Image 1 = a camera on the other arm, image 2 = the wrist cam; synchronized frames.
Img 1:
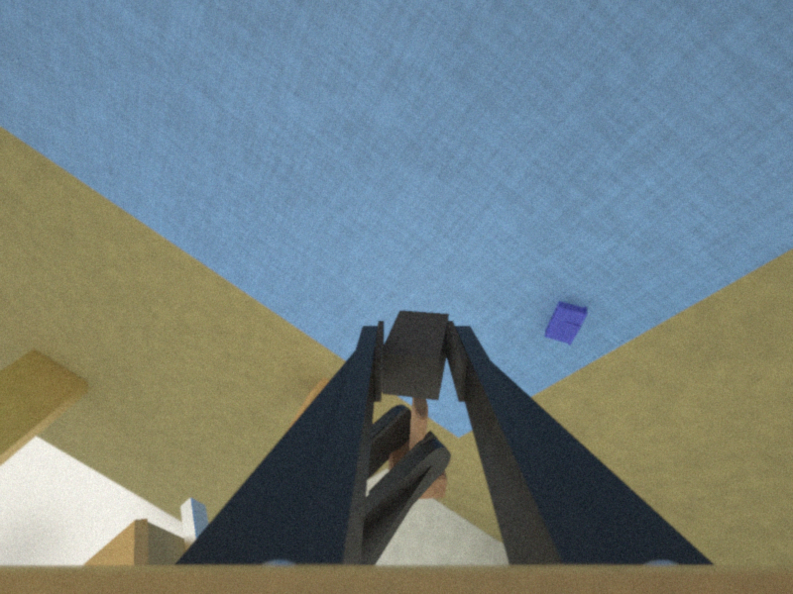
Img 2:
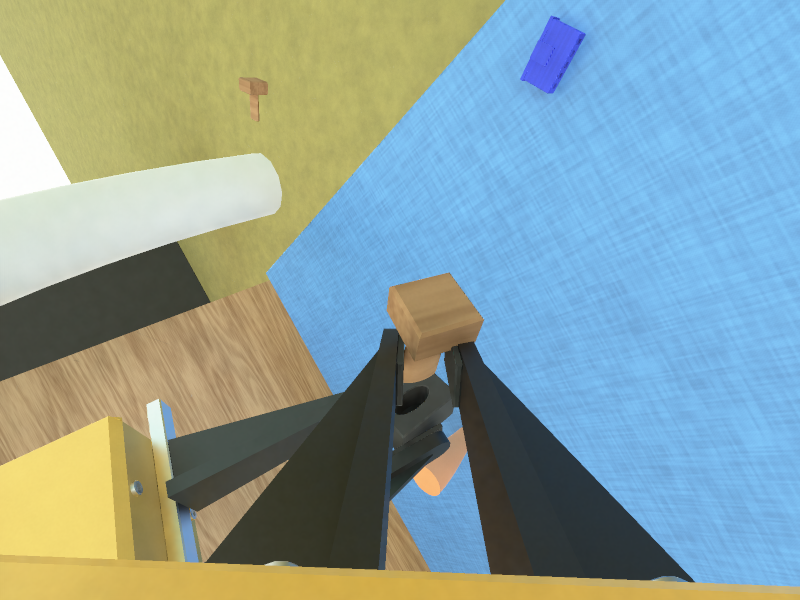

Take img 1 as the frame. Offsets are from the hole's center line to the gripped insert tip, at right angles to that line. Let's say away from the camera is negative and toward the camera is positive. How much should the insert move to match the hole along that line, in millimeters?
+1.9 mm
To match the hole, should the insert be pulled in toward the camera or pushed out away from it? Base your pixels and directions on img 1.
Pulled in
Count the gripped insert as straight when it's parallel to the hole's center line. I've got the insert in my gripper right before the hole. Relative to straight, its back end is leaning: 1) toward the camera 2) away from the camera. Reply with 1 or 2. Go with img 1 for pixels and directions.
2
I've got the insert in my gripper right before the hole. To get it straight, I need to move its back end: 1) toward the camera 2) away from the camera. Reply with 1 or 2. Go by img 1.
1
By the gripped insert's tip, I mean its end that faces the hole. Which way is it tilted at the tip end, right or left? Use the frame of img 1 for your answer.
right
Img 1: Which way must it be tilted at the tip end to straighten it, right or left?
left
